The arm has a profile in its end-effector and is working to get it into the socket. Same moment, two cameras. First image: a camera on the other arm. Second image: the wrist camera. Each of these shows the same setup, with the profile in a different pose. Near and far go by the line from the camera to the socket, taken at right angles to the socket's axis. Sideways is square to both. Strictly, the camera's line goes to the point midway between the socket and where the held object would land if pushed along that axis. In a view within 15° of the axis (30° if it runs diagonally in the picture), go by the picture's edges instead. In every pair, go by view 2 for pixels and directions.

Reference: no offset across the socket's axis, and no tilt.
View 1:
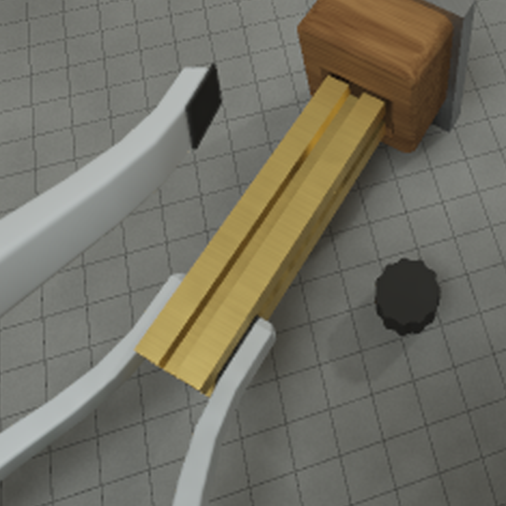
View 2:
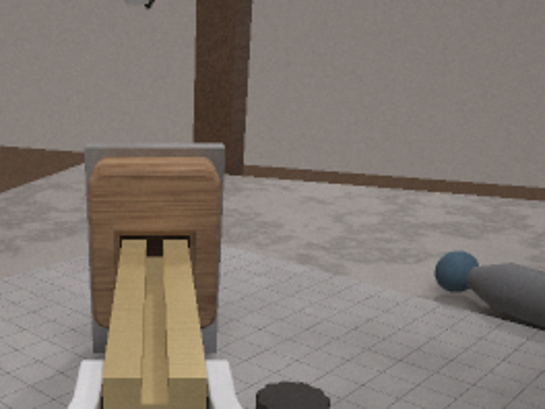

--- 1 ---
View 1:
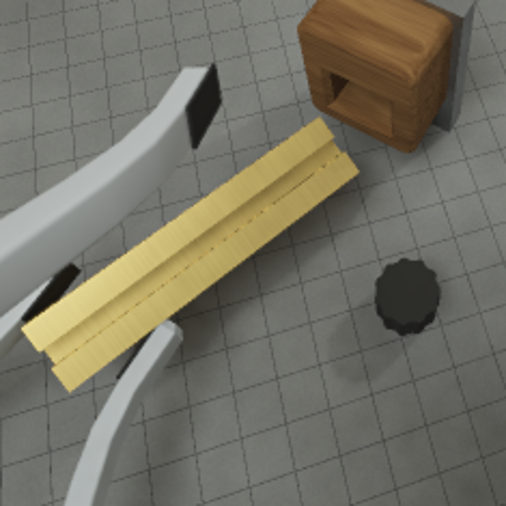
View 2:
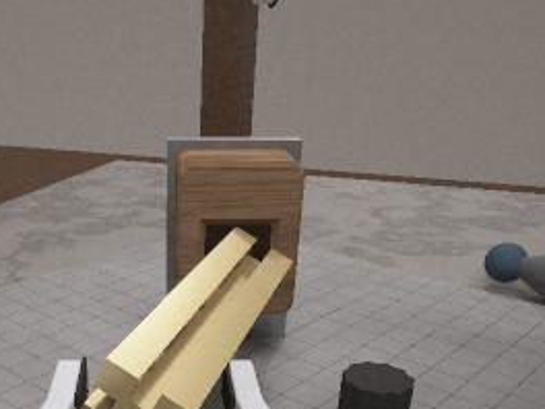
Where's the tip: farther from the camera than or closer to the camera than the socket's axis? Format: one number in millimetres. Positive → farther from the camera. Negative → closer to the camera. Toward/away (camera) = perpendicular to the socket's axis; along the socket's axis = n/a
-0.7
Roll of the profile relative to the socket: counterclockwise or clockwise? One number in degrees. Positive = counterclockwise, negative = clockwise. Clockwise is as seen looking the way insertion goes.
-26
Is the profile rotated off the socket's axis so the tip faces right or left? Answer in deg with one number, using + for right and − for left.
21
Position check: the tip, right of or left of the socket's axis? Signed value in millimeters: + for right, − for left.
1.9
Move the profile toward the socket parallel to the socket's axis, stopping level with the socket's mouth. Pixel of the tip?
(242, 253)

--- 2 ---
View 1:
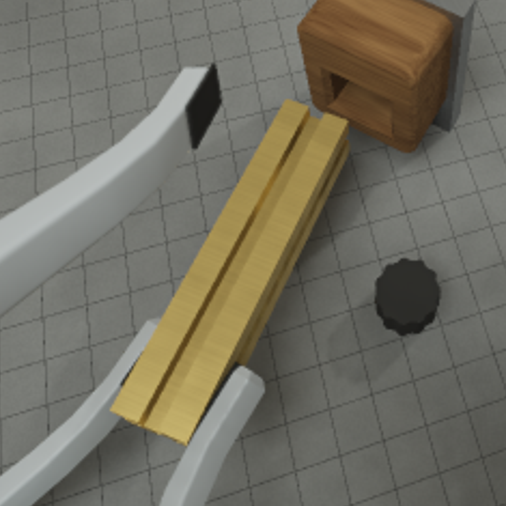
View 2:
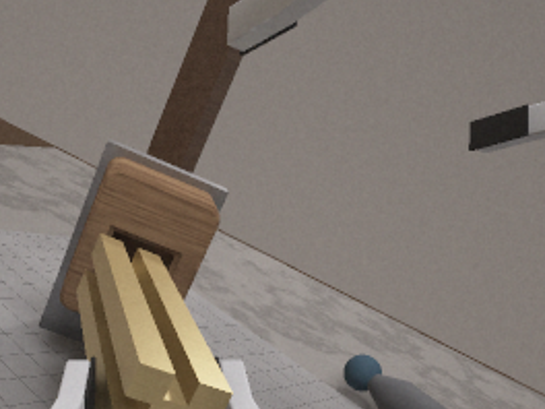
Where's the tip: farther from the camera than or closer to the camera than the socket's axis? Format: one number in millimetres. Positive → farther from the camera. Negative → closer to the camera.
-4.2
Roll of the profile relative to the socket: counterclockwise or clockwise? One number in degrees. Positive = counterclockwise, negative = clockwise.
-1
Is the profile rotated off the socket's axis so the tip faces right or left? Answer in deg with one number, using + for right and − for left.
-8
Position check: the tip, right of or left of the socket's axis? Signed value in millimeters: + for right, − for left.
-4.8
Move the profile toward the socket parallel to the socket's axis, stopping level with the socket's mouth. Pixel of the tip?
(118, 261)

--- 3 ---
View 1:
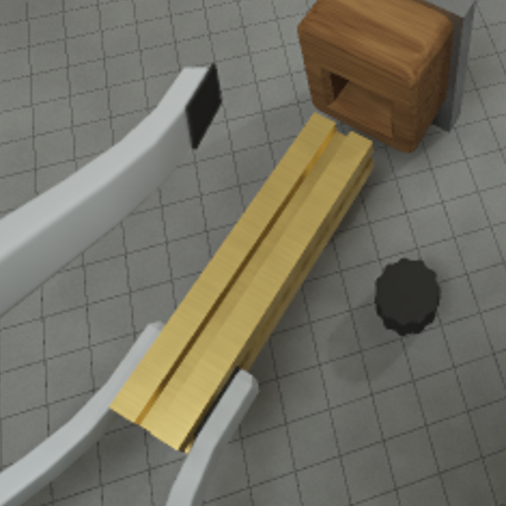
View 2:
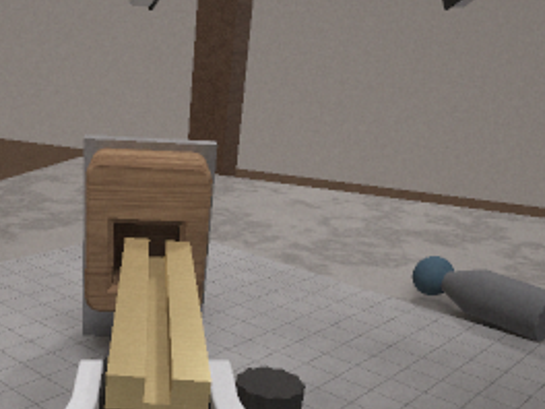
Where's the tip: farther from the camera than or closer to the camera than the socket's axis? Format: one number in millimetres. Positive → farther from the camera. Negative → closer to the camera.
-0.1
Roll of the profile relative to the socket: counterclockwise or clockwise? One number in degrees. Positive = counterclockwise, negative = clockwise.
-2
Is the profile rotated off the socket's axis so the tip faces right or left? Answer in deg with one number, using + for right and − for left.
0
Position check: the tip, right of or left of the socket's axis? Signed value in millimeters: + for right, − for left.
3.1
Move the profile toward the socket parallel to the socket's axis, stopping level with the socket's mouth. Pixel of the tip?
(155, 257)

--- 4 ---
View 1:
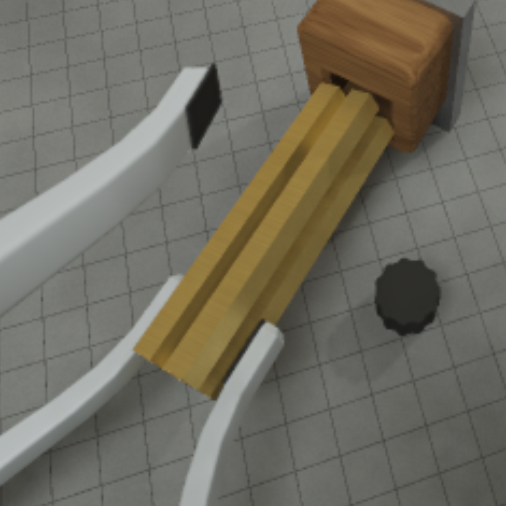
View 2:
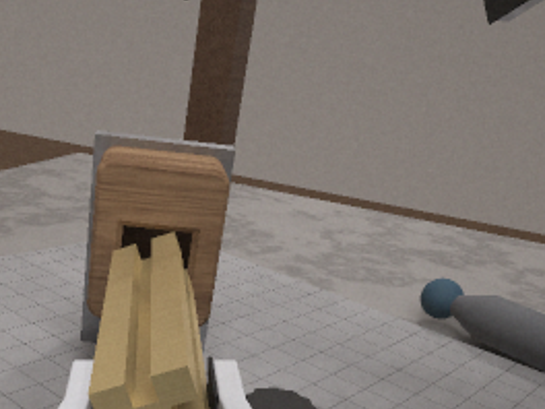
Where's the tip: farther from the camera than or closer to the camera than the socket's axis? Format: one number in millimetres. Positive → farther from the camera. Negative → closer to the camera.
2.0
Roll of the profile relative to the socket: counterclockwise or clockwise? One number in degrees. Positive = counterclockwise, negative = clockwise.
24
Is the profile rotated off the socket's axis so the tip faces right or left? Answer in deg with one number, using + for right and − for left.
0
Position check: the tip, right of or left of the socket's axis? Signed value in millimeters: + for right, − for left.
-0.2
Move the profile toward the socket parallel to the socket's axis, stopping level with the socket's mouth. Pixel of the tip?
(153, 270)

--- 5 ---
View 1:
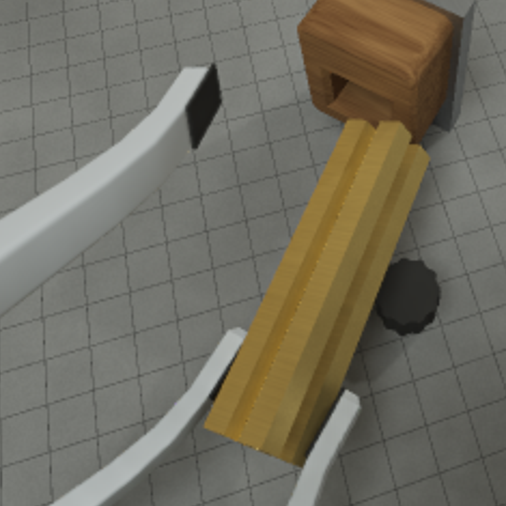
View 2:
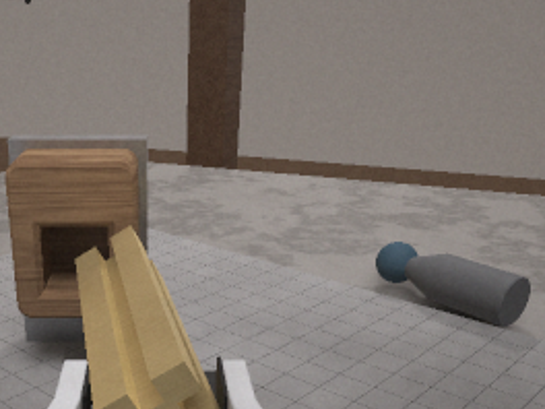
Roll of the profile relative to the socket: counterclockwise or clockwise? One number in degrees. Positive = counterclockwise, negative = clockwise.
30
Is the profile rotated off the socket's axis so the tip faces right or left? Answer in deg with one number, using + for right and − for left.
-8
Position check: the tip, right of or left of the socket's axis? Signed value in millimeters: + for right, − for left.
14.2
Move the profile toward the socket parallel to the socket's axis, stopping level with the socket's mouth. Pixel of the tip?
(120, 262)
